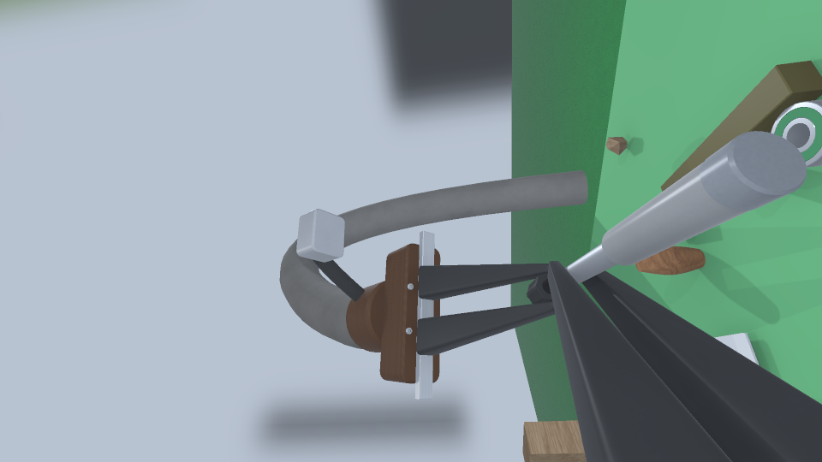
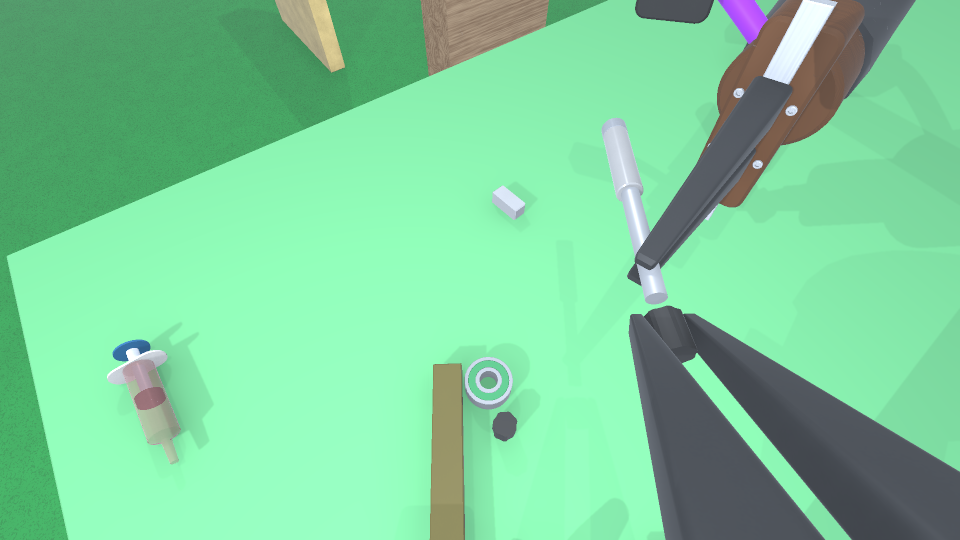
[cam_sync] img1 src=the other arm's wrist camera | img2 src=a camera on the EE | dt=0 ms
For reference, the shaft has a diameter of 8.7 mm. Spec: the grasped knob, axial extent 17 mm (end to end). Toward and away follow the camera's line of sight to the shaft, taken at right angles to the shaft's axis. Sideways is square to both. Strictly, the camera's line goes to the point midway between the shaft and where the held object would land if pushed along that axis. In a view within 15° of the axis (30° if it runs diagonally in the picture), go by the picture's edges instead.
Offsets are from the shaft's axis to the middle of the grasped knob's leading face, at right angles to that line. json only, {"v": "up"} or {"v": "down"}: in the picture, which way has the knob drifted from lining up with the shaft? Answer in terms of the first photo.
{"v": "up"}

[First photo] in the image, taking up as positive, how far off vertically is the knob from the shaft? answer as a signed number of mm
+0.9 mm

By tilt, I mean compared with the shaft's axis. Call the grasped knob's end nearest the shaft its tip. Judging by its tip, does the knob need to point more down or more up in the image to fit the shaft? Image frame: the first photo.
down

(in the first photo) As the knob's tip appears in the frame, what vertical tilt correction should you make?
Tip tilted down

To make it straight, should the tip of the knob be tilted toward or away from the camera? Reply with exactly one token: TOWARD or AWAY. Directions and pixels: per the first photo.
TOWARD

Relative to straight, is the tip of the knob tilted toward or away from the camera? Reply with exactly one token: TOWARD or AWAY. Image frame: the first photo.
AWAY
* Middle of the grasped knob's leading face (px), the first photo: (550, 285)
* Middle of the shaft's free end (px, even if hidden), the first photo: (558, 283)
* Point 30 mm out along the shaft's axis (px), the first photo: (541, 293)
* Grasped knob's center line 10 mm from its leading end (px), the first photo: (544, 290)
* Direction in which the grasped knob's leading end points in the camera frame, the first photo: [-0.01, -0.39, -0.92]
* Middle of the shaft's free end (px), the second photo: (656, 298)
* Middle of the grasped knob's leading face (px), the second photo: (660, 316)
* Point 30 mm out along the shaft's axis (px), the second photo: (674, 368)
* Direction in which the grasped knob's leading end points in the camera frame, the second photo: [-0.05, -0.78, 0.62]
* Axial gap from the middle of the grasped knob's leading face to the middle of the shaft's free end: 8.9 mm
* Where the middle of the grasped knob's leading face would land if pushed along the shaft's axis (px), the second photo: (655, 297)
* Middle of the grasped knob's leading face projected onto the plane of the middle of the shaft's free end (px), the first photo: (556, 282)
